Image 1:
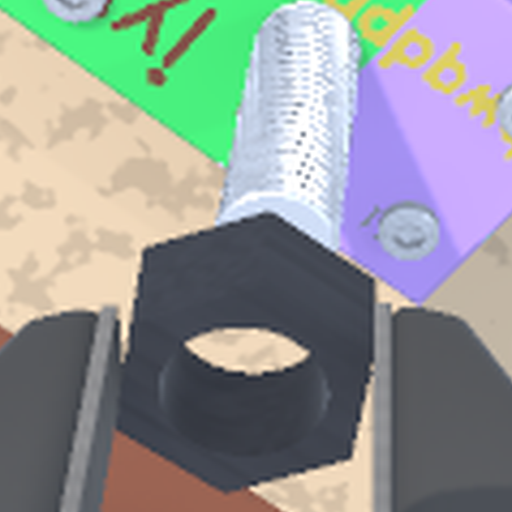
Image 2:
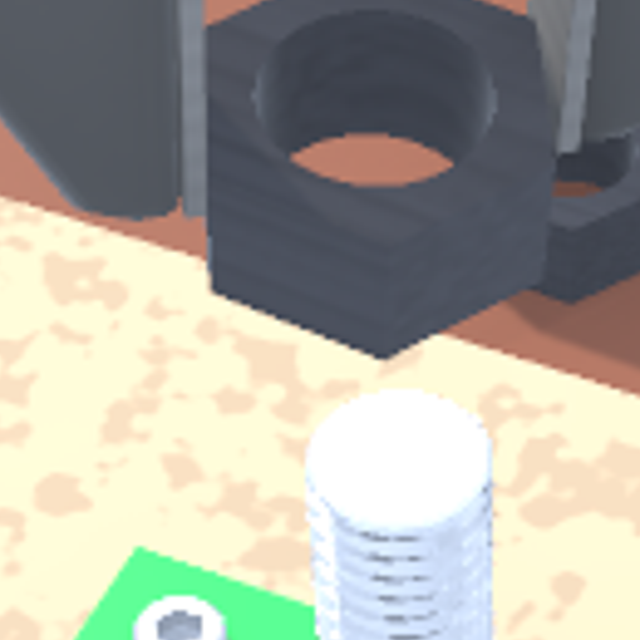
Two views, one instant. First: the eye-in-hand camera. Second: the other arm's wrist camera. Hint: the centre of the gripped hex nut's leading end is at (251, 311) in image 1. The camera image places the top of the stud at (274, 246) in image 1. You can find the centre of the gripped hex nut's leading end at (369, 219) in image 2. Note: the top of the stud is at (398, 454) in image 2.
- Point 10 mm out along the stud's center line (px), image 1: (258, 339)
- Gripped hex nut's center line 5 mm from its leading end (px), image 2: (373, 129)
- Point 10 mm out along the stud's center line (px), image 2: (393, 279)
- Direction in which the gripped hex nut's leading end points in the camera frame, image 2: [-0.02, 0.56, 0.83]
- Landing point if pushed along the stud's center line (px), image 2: (377, 412)
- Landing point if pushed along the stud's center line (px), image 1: (269, 211)

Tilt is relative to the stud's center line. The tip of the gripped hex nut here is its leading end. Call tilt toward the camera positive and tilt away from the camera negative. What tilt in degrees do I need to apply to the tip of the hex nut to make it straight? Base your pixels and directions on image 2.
+5°

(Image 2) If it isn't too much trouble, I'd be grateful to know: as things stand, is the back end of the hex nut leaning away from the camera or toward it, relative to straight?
Toward

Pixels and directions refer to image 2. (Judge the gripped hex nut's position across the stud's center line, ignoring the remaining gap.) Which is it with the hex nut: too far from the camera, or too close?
Too far from the camera, 2.4 mm.

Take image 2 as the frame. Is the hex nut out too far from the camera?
Yes

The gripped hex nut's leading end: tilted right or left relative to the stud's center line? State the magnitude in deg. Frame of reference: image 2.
Left, 3°

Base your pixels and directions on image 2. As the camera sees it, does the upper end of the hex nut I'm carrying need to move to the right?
No

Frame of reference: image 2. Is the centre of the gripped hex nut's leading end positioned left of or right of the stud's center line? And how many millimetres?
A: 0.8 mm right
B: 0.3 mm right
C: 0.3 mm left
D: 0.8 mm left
D

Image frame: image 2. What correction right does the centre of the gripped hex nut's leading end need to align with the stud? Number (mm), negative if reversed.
0.8
